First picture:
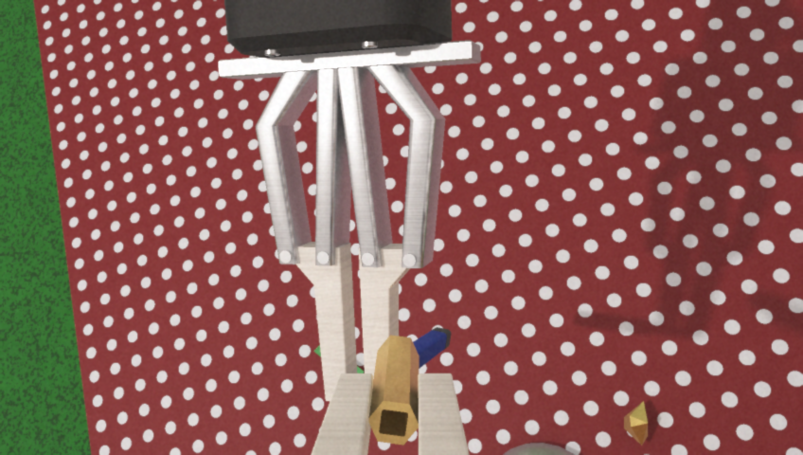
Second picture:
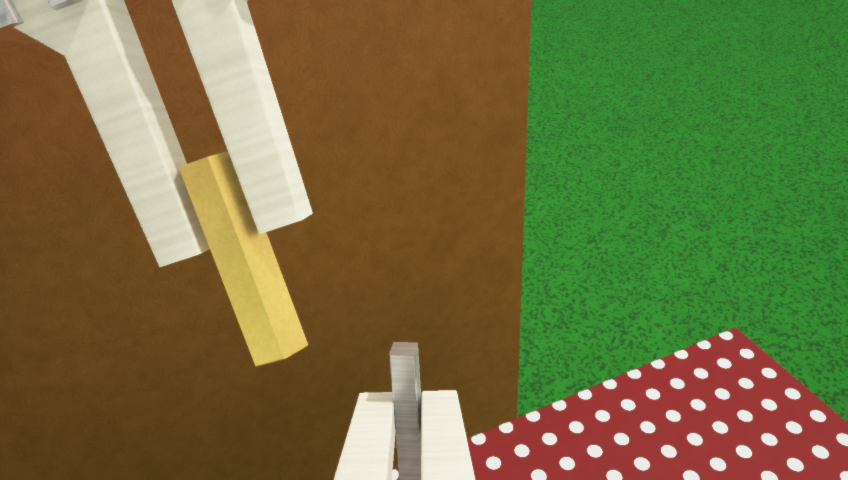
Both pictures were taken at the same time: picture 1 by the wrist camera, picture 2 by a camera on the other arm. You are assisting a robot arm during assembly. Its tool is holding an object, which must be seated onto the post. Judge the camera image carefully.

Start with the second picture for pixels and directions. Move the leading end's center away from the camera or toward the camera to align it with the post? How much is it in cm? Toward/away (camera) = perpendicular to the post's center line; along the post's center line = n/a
Away, 1.90 cm
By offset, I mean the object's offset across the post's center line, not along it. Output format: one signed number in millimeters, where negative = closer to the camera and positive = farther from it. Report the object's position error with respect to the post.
-19.0
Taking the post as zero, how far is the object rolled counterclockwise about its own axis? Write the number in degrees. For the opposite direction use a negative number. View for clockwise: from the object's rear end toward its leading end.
-1
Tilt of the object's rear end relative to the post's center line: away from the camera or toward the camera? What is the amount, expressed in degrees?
Away, 15°
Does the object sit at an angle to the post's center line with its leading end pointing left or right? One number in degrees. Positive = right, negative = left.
13
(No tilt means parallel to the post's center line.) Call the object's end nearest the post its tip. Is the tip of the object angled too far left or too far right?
Too far right
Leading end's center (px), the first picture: (398, 352)
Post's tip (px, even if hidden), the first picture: (341, 406)
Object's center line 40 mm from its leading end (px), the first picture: (393, 417)
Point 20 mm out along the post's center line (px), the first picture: (317, 423)
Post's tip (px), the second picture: (403, 348)
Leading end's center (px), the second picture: (280, 353)
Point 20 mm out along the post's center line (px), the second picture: (398, 275)
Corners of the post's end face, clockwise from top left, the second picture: (393, 341), (418, 342), (414, 355), (388, 355)
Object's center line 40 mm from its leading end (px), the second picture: (212, 172)
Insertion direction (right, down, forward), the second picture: [0.05, 0.93, 0.37]
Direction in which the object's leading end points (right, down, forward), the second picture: [0.32, 0.94, 0.14]
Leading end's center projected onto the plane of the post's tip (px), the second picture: (288, 408)
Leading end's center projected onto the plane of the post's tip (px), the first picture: (410, 345)
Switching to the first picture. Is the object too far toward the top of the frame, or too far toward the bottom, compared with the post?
Too far toward the top
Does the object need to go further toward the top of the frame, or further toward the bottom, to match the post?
Further toward the bottom
